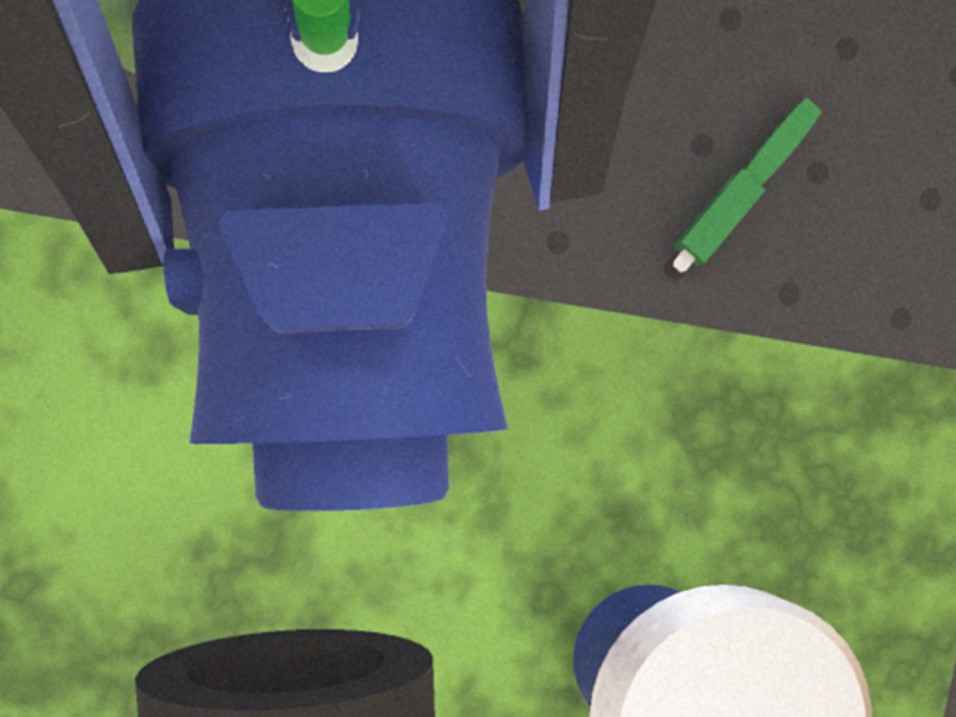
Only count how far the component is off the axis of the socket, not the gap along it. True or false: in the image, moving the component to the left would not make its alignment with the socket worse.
True
